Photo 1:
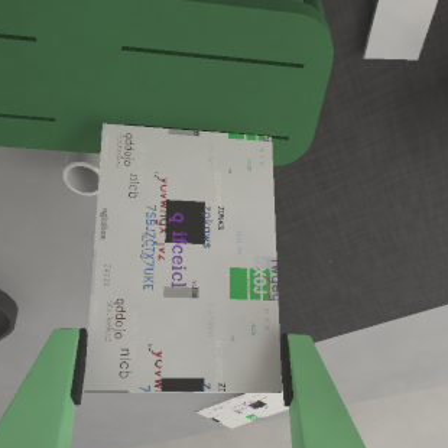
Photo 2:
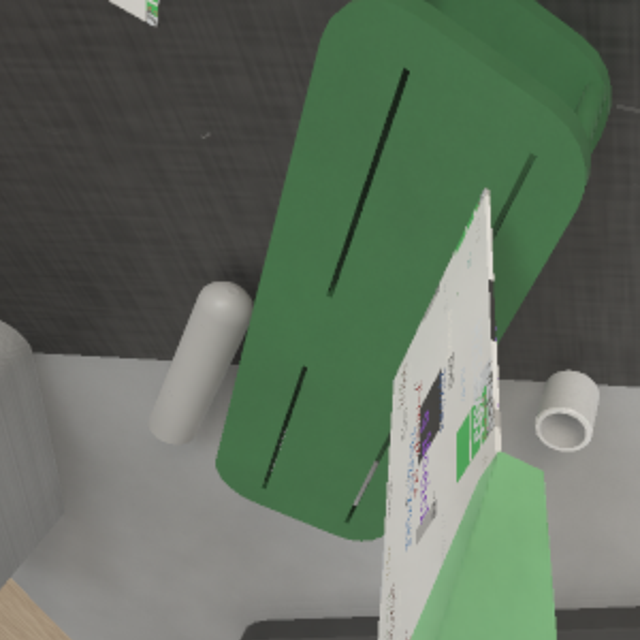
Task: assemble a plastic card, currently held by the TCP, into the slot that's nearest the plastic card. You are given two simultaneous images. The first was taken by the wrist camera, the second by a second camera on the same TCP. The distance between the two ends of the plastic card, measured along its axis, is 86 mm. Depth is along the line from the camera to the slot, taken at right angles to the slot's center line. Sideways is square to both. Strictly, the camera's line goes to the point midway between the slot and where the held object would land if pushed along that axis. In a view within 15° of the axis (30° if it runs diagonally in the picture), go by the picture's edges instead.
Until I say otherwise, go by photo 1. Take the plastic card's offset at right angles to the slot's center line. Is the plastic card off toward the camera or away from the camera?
toward the camera
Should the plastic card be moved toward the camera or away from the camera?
away from the camera
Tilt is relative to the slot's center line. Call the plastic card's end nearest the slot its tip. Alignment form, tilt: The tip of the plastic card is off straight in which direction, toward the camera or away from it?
The tip is off straight by 15.5° toward the camera.
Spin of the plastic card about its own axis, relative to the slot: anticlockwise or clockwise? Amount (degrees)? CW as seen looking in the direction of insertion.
0.0 degrees
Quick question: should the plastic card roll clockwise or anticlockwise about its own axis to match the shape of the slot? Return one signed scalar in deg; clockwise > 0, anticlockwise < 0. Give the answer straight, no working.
0.0
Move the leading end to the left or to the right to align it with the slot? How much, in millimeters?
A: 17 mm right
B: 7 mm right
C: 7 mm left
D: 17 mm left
B
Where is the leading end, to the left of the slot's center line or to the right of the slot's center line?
Left
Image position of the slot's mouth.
(210, 132)
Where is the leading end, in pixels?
(189, 130)
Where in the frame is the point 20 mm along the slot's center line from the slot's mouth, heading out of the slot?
(211, 171)
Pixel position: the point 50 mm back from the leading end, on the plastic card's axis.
(187, 272)
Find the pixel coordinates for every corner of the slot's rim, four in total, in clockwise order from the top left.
(131, 124), (285, 136), (285, 139), (132, 127)
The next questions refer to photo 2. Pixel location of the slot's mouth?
(477, 264)
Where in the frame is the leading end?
(436, 295)
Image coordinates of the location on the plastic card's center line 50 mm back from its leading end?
(432, 487)
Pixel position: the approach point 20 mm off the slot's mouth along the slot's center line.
(452, 317)
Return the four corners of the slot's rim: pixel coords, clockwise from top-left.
(528, 157), (533, 161), (437, 350), (432, 347)
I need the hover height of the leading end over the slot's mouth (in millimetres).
7 mm
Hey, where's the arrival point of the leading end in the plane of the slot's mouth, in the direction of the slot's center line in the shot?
(444, 278)
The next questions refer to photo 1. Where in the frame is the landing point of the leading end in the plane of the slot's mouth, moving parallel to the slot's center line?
(189, 117)
